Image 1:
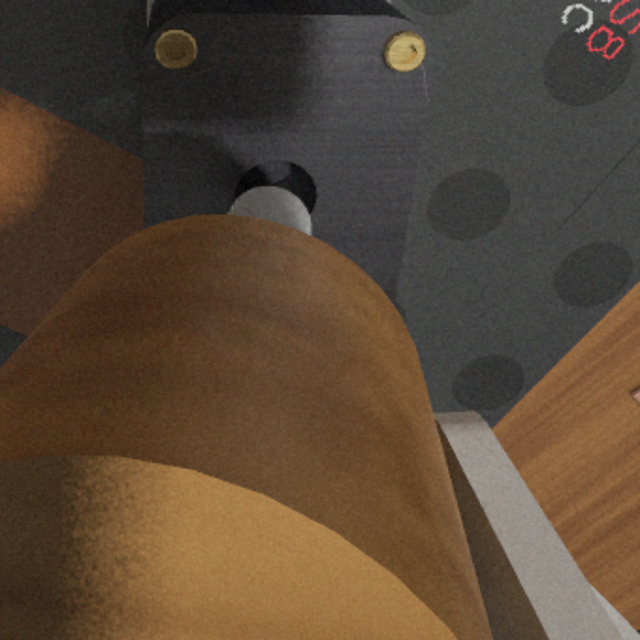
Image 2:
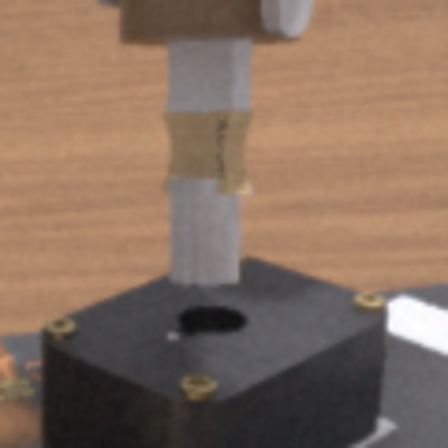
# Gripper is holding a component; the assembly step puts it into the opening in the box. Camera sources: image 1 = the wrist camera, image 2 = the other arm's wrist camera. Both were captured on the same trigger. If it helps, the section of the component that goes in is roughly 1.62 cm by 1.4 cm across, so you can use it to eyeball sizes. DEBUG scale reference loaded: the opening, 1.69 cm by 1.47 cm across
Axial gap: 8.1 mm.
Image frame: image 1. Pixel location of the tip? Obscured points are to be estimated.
[268, 225]
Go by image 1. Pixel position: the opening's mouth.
[275, 197]
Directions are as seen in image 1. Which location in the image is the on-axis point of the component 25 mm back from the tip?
[253, 290]
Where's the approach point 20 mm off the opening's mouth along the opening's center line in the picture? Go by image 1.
[292, 265]
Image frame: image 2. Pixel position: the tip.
[204, 281]
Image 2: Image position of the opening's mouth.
[212, 319]
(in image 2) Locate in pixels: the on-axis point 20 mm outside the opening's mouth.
[216, 228]
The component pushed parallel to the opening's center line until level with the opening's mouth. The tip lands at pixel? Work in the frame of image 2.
[202, 317]
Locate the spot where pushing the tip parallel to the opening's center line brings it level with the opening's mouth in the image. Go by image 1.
[263, 200]
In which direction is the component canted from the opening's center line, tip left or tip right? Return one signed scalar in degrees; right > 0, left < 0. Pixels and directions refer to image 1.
8
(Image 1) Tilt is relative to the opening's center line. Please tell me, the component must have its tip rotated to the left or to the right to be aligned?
To the left.
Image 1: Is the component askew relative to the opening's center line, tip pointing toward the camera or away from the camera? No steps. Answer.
away
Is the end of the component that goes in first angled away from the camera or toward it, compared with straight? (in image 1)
away
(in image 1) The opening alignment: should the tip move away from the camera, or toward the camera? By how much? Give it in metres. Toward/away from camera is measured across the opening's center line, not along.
0.0001 m toward
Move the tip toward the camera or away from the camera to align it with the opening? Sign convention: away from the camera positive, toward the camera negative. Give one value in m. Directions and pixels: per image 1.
-0.0001
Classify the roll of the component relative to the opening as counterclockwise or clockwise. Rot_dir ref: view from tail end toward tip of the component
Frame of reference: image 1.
counterclockwise
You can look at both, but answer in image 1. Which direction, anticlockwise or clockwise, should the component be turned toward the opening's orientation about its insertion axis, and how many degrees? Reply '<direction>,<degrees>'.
clockwise,3
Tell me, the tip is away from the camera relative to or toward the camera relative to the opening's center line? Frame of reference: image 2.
away
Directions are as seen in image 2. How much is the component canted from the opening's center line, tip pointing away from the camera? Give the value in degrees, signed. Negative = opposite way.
-17
